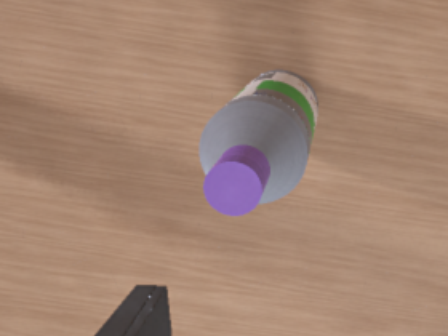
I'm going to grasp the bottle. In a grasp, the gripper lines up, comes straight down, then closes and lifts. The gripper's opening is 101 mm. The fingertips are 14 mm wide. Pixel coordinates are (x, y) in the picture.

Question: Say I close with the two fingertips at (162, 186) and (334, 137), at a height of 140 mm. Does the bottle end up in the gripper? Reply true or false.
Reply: true
